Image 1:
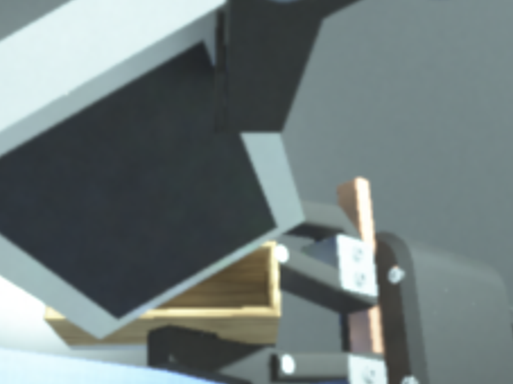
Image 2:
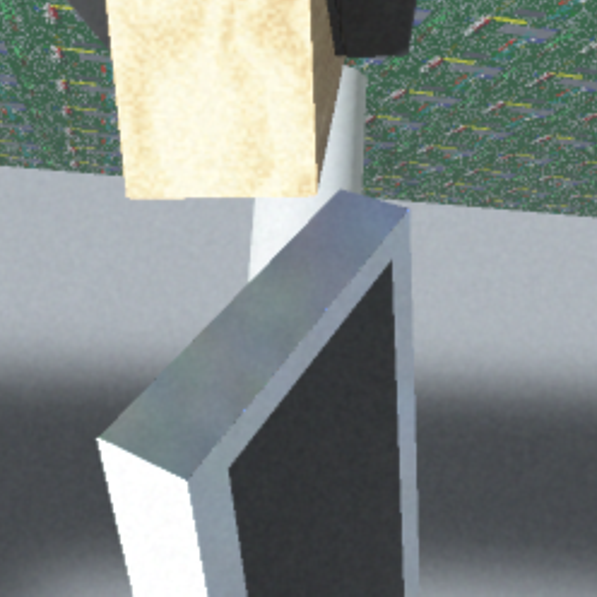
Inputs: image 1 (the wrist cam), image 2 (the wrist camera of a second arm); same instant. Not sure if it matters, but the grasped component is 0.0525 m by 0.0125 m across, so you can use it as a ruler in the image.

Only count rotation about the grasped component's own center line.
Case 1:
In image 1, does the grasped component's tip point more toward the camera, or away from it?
away

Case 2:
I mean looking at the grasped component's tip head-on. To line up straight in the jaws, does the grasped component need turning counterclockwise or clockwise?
counterclockwise

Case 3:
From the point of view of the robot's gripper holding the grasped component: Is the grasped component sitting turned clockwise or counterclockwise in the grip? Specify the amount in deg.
counterclockwise, 27°

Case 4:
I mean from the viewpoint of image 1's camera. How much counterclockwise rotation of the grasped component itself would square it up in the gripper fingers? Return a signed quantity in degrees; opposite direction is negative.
-27

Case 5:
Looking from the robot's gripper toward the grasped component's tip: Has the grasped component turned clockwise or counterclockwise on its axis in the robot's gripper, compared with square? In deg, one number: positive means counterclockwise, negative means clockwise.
27
